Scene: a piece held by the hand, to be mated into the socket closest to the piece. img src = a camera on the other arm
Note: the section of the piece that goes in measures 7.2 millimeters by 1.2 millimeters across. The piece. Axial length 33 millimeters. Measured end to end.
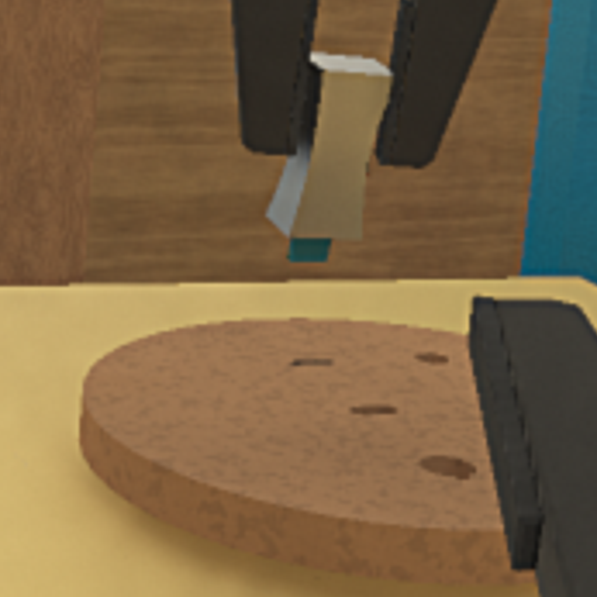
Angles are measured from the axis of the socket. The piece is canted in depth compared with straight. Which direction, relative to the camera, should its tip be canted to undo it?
Toward the camera
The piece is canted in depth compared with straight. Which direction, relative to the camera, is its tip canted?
Away from the camera
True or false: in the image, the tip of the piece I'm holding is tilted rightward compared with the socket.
False
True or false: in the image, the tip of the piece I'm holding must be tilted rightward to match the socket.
True
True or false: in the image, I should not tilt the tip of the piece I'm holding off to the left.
True
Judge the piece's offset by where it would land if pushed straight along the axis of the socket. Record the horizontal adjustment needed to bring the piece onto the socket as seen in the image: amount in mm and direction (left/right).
2.5 mm right
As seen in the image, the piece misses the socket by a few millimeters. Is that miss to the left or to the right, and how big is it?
To the left, 2.5 mm
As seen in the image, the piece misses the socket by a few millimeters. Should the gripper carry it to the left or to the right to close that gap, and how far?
To the right, 2.5 mm
